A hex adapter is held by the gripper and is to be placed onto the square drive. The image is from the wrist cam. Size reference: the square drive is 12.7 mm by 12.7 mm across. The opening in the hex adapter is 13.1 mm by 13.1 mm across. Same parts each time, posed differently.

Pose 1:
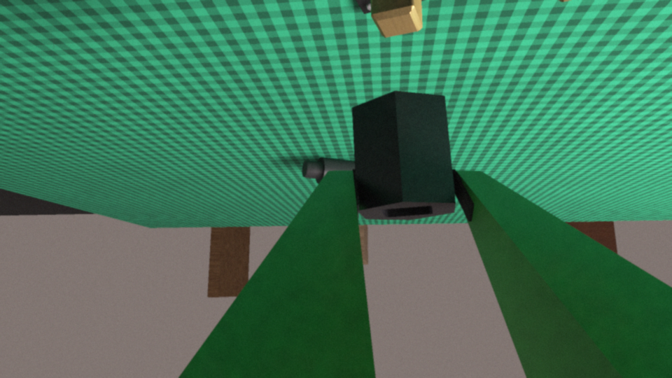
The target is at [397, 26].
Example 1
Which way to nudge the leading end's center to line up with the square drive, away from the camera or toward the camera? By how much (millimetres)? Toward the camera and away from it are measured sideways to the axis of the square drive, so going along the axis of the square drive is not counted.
0 mm

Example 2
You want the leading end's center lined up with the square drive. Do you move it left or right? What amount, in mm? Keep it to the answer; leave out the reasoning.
0 mm

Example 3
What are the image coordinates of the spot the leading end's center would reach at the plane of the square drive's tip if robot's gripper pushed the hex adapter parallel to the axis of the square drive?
[397, 26]

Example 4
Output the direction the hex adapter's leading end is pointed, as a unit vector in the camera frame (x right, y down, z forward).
[-0.04, -0.97, 0.23]

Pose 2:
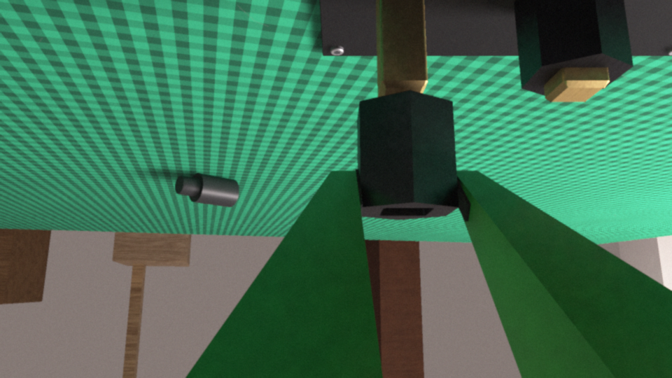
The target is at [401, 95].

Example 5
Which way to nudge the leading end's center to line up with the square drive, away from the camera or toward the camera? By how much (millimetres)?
0 mm

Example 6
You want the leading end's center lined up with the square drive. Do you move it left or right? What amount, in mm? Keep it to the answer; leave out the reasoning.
0 mm

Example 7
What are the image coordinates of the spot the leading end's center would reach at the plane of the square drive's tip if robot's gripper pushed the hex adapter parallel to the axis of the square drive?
[401, 95]

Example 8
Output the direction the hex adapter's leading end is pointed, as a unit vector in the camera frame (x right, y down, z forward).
[0.00, -0.98, 0.21]

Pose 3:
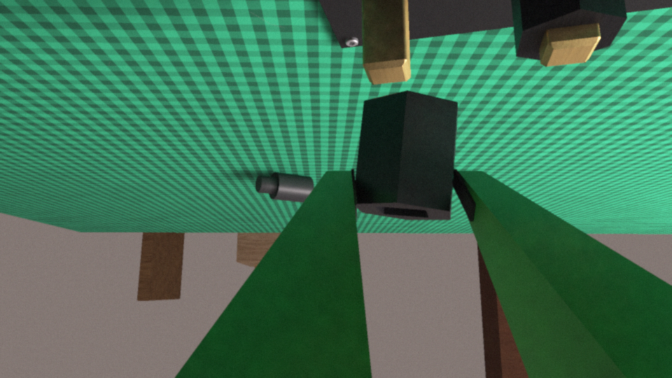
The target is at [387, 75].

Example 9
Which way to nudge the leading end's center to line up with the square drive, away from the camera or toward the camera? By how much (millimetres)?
Away, 4 mm

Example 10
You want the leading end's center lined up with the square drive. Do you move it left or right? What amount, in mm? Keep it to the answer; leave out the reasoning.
Left, 7 mm

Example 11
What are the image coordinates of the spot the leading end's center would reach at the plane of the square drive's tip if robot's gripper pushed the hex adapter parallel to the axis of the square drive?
[410, 68]

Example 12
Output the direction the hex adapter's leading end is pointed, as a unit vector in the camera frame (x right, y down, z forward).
[0.12, -0.98, 0.18]

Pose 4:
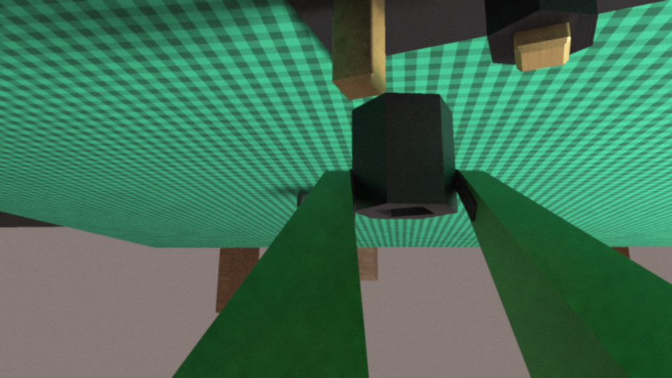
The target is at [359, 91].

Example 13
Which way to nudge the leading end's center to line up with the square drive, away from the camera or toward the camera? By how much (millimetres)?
Away, 3 mm

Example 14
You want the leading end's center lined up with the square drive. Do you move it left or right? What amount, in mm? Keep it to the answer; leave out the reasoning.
Left, 12 mm

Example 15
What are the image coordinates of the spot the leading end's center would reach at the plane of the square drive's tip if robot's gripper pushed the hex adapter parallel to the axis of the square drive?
[401, 85]

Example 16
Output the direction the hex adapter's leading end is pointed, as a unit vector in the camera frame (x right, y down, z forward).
[0.00, -0.98, 0.21]

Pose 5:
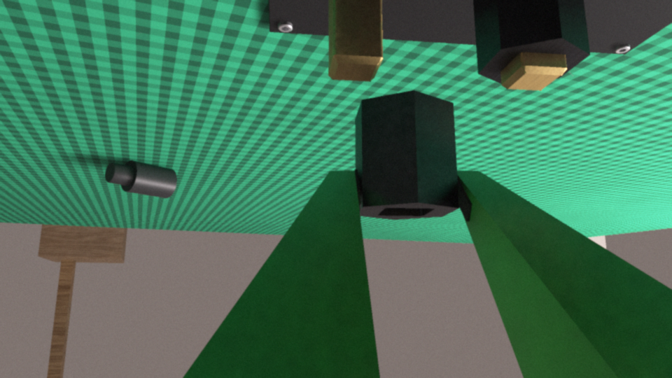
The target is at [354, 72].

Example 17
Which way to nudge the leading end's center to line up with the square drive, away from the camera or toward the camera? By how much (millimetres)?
Toward, 12 mm

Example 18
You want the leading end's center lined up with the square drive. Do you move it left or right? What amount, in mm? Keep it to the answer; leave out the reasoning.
Left, 13 mm

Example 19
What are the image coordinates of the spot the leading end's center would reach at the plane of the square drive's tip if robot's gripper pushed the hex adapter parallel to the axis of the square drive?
[401, 89]

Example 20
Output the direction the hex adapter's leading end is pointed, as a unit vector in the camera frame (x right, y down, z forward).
[0.00, -0.98, 0.21]
